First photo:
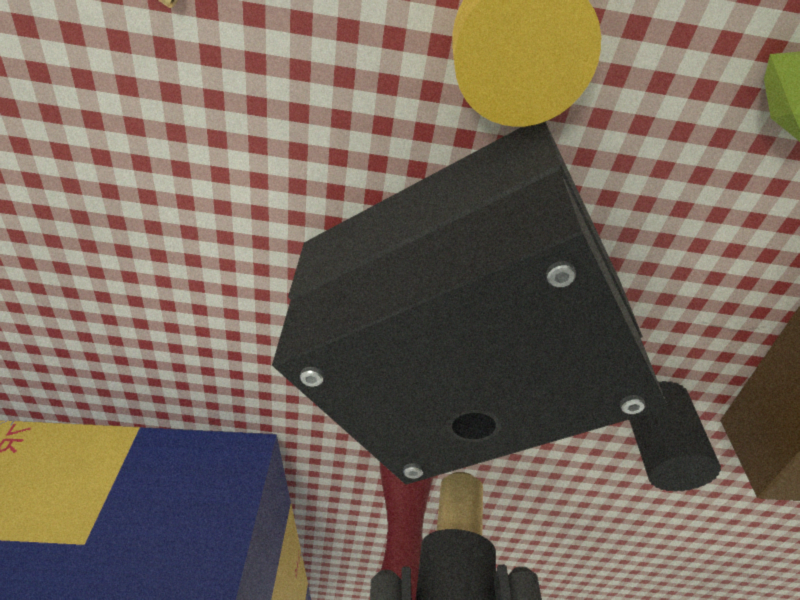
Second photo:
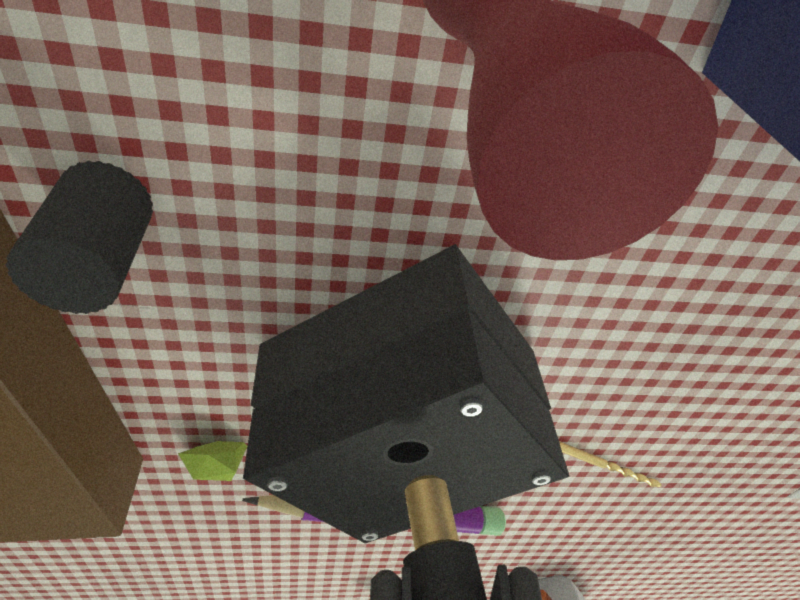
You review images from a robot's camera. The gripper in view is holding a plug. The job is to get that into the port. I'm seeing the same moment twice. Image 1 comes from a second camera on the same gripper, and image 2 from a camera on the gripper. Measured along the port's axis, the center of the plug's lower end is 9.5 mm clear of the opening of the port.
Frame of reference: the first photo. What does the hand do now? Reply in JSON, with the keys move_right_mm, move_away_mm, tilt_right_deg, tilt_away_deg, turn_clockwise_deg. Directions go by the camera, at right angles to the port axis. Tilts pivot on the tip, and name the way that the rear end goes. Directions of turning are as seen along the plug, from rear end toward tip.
{"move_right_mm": 3.0, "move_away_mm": -4.6, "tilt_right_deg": 5, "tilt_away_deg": 4, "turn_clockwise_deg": 0}
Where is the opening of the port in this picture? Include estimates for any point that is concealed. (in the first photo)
[473, 426]
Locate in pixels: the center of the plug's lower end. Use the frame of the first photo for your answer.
[462, 480]
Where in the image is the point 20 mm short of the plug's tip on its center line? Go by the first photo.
[456, 583]
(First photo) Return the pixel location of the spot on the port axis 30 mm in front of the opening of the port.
[484, 578]
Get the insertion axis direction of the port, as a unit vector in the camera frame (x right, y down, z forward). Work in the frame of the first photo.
[0.04, -0.66, 0.75]
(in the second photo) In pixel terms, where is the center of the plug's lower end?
[424, 481]
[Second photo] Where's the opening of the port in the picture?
[408, 452]
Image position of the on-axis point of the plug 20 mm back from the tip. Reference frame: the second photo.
[446, 590]
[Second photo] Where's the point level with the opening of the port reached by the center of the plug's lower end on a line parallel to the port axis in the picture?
[419, 439]
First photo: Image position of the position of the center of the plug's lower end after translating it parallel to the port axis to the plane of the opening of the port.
[460, 439]
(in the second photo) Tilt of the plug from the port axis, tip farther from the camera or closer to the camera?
Closer
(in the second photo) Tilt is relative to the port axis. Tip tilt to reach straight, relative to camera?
3° away from the camera.
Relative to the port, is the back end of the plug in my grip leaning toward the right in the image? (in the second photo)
Yes
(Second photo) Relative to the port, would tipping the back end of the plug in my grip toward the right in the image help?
No
